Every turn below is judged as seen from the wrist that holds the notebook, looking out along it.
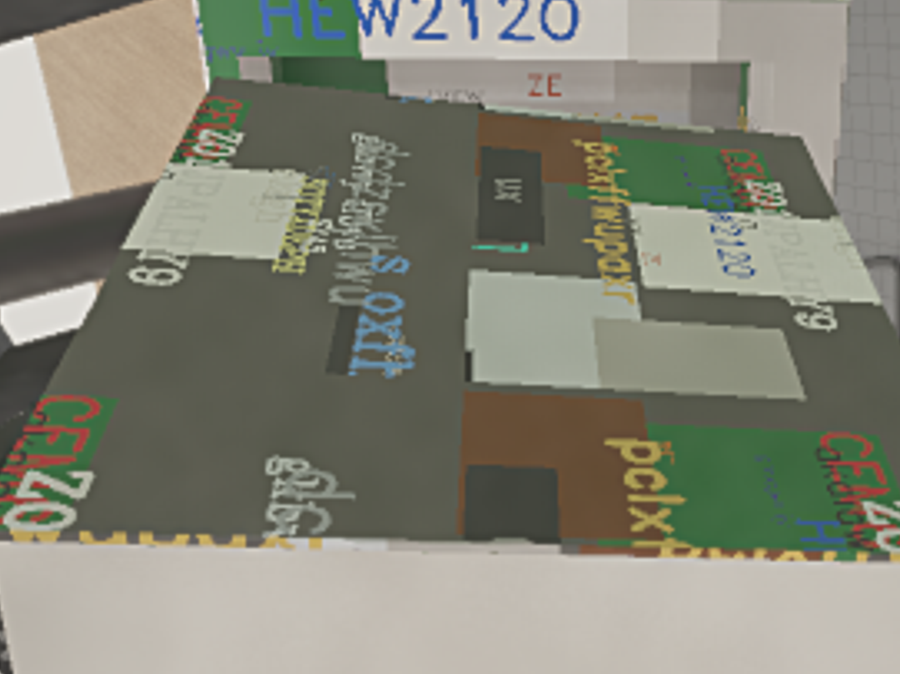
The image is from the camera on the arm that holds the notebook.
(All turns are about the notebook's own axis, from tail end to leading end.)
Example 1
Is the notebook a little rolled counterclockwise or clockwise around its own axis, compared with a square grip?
clockwise
